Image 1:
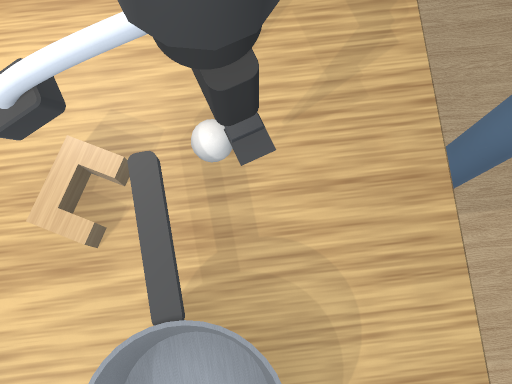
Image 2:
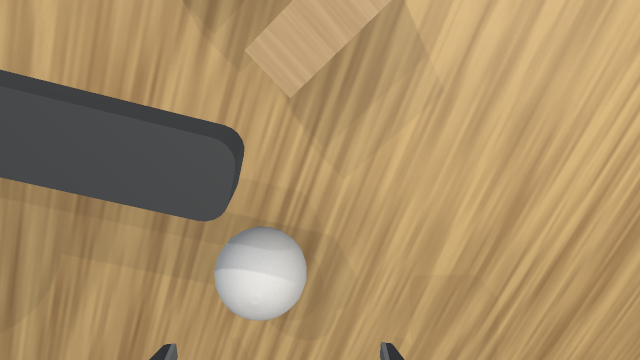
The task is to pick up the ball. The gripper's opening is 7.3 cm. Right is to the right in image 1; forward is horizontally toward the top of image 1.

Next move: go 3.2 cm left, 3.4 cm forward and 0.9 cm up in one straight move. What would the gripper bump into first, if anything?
Nothing
